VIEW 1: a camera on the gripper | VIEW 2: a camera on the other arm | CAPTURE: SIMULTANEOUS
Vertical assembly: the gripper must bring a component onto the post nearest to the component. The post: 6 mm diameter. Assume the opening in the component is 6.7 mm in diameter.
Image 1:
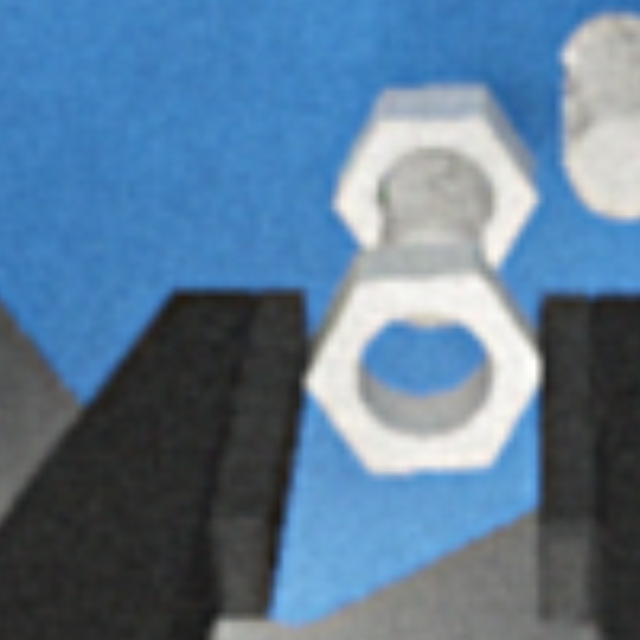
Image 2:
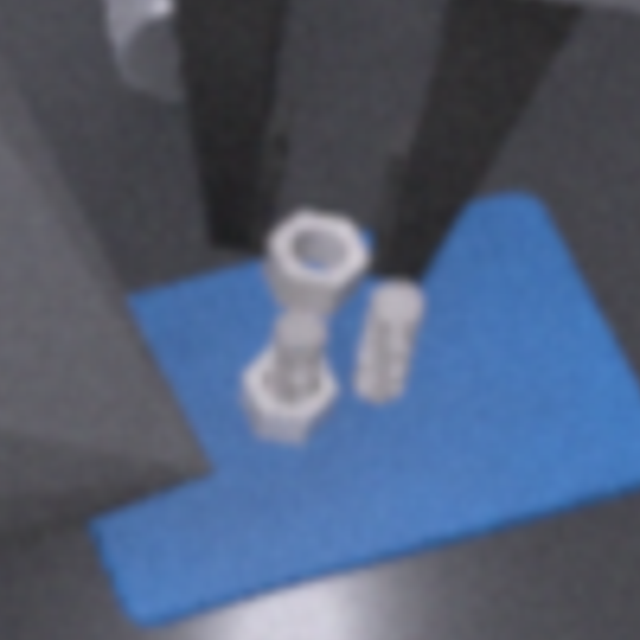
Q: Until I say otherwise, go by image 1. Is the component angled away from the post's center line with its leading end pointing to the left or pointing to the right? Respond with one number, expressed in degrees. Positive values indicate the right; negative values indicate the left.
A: -3
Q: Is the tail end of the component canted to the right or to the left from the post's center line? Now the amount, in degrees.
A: 3° right
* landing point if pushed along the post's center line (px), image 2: (302,324)
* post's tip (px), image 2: (301,328)
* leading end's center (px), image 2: (309,282)
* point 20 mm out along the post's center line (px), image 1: (410,483)
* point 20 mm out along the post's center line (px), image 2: (324,205)
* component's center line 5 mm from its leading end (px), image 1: (424,375)
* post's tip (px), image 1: (428,278)
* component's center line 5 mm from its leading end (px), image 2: (319,249)
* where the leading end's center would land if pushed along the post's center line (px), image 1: (428,268)
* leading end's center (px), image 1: (422,333)
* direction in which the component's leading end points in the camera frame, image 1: [-0.06, -0.36, 0.93]
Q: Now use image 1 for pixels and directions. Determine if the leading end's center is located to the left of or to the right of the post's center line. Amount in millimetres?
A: 0.0 mm
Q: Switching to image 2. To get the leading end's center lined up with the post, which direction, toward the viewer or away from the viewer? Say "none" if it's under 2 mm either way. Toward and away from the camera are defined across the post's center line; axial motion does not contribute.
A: none
